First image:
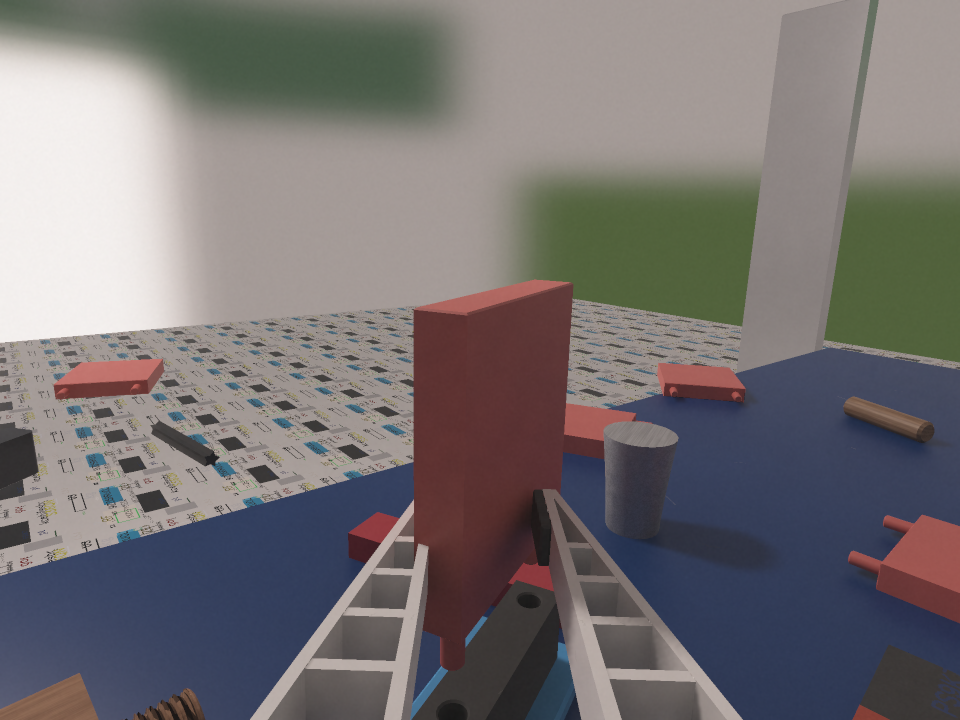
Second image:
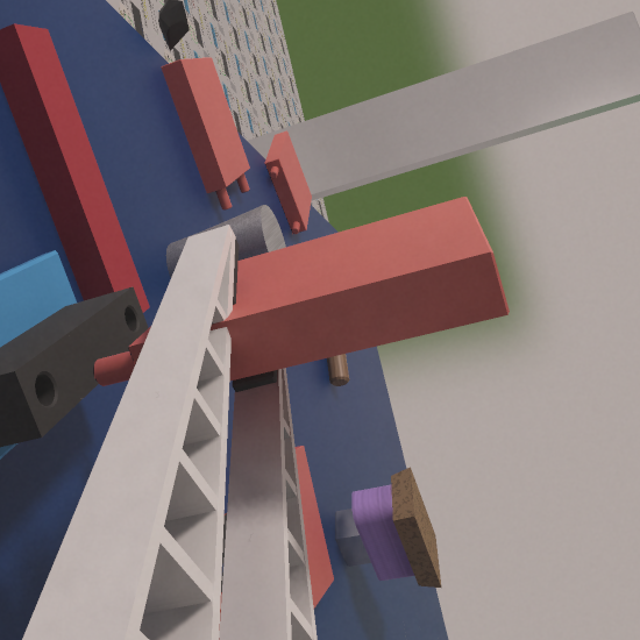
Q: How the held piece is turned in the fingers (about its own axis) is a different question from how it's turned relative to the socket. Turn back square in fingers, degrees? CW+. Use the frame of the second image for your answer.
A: -27°
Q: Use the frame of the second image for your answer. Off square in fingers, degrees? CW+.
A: +27°
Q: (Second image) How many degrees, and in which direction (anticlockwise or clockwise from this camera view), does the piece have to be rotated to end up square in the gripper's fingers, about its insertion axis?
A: 27°, anticlockwise
